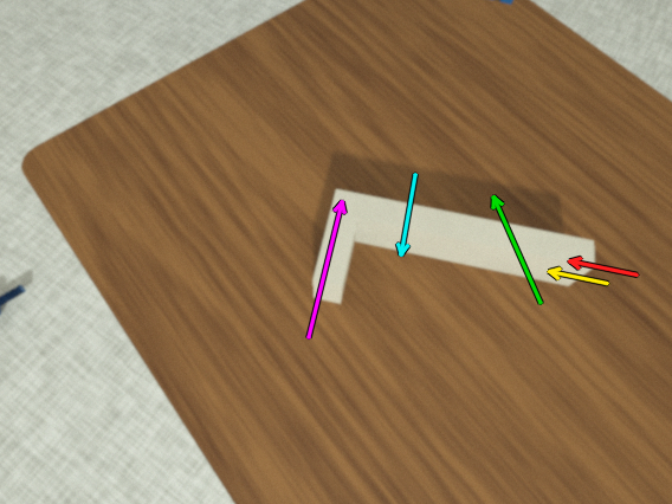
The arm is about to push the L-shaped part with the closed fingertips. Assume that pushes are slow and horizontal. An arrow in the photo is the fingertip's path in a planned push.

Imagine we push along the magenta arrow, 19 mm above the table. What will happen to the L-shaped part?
It slides, and turns clockwise by about 35° (seen from above).
